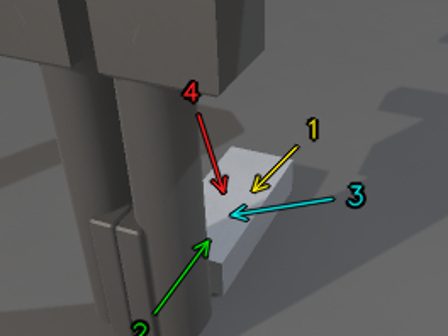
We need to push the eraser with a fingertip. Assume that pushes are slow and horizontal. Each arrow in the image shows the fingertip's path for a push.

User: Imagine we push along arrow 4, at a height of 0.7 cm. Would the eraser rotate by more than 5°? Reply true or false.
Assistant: true
